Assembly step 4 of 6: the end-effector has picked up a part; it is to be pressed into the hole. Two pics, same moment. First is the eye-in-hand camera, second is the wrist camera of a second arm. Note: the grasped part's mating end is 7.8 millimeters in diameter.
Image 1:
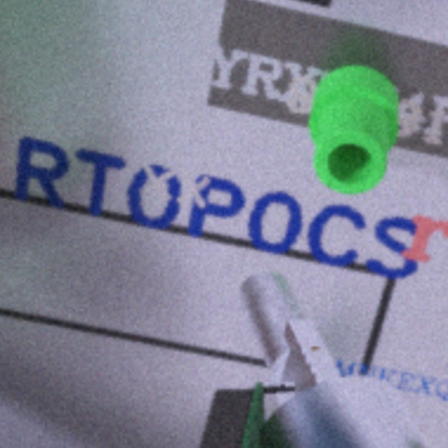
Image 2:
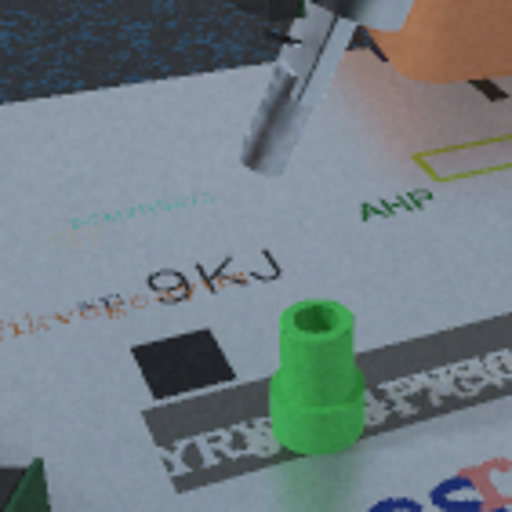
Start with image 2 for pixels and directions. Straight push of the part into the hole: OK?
No. Tilt the part's back end 24 degrees left and 6 degrees closer to the camera, pivoting on its tip. Shift the part 9 mm right and 8 mm farther from the camera. Then push it straight in.
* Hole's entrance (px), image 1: [350, 163]
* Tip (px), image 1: [262, 288]
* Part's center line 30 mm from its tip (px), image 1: [328, 433]
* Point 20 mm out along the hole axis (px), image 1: [344, 221]
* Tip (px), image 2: [260, 164]
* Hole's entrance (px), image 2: [316, 319]
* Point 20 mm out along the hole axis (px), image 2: [315, 225]
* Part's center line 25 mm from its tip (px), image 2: [323, 25]
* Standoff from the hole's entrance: 37 mm
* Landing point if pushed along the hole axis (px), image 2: [267, 348]
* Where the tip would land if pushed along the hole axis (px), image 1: [285, 172]
